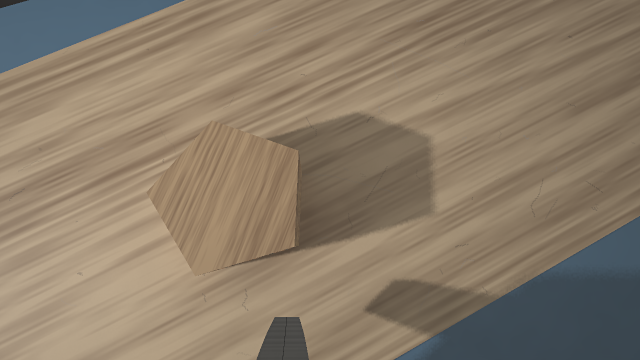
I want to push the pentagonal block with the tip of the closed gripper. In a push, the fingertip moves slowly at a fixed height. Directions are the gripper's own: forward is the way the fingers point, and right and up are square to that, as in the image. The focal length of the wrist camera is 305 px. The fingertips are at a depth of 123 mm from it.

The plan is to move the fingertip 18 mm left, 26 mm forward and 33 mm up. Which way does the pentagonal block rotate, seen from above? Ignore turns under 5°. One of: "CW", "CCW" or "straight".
straight
